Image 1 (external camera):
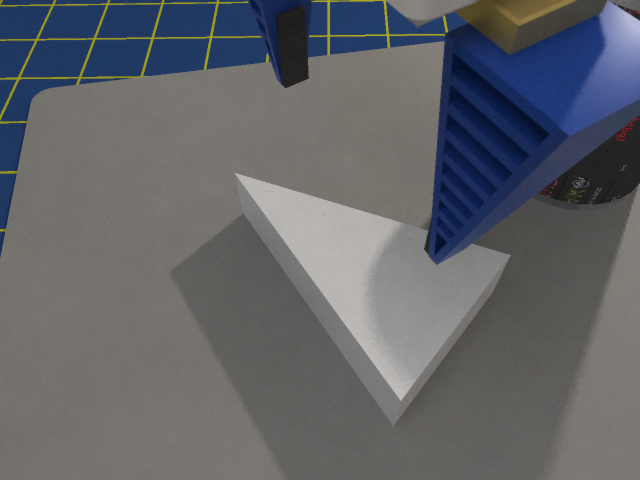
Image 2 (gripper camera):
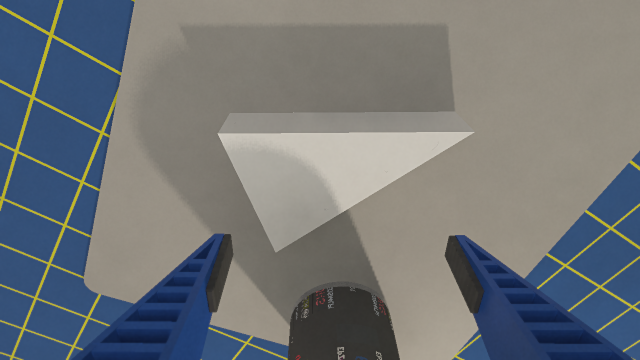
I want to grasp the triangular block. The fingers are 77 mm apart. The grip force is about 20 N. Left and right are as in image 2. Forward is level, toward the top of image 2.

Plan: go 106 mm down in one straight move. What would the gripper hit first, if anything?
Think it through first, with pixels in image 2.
Path of the gripper's tip: (339, 244) to (329, 134)
Height above the table: 92 mm to -14 mm
After 63 mm, a finger hits the triangular block at (252, 173).
Answer: The triangular block
